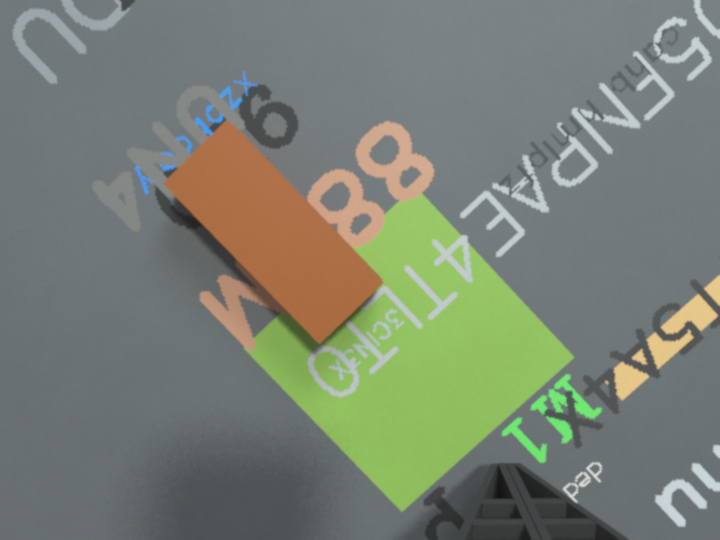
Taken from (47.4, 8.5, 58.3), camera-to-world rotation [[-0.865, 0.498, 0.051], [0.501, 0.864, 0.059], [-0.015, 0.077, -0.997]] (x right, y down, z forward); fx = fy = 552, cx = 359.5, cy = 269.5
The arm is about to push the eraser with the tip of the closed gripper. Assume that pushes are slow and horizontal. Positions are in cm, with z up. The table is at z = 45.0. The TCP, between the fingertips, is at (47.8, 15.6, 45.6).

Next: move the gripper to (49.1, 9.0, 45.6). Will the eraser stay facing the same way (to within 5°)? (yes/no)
yes

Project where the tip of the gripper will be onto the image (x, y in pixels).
(315, 278)

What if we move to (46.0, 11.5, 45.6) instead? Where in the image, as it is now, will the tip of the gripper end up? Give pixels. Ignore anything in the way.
(484, 308)
